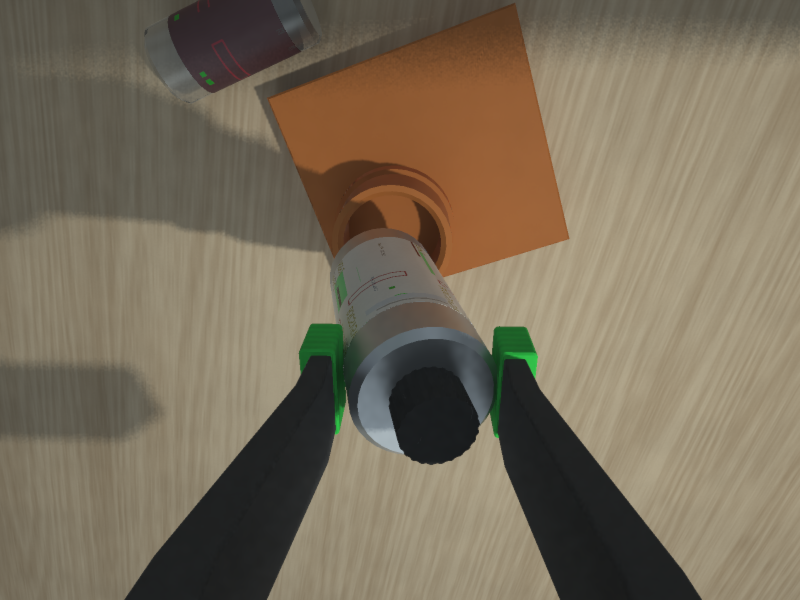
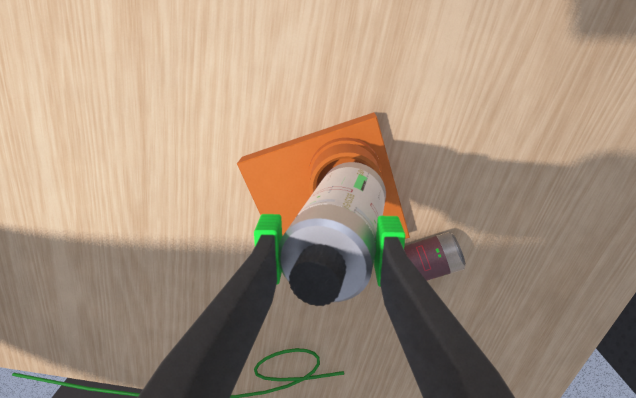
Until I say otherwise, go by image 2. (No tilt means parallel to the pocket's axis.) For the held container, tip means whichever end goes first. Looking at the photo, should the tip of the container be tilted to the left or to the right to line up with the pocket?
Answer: To the left.
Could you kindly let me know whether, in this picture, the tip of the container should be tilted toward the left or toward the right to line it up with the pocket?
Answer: The tip should be tilted toward the left.
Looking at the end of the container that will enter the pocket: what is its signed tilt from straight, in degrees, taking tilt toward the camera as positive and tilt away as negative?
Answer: -3°
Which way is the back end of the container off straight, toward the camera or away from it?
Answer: Toward the camera, by 3°.
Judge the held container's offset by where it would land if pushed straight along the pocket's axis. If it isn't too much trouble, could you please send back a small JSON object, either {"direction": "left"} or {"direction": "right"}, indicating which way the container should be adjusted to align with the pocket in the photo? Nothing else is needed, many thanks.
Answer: {"direction": "left"}
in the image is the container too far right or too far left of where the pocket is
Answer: too far right
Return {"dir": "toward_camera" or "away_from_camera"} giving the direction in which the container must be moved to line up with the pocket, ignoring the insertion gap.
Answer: {"dir": "away_from_camera"}
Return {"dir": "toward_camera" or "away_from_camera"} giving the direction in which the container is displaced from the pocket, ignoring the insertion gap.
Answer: {"dir": "toward_camera"}
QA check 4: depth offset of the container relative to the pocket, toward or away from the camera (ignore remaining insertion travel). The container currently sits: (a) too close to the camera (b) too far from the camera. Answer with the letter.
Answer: a
